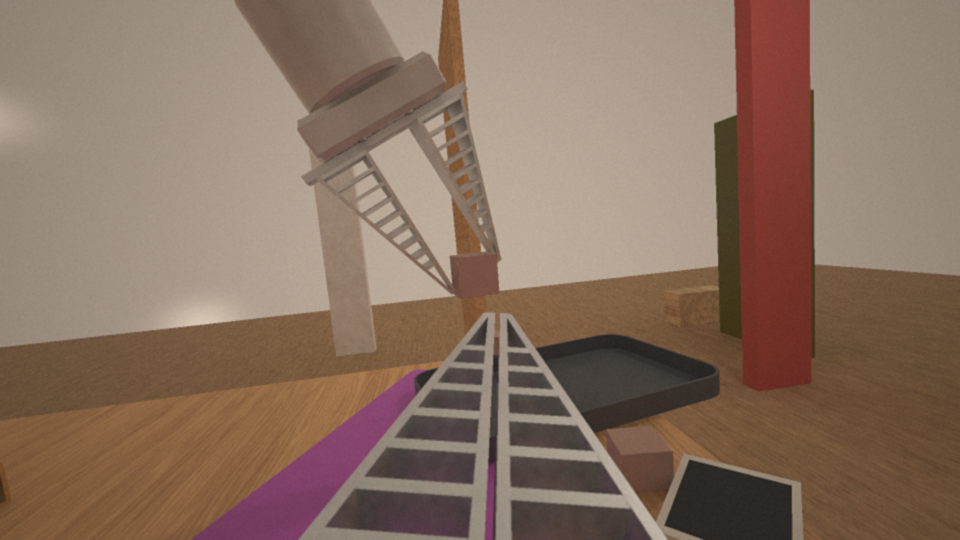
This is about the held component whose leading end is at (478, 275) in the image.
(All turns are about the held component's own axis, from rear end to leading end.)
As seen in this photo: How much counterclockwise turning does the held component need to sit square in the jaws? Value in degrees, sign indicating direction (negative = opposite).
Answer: +27.9

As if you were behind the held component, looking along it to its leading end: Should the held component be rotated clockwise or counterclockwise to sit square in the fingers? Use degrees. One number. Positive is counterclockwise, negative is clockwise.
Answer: -27.9
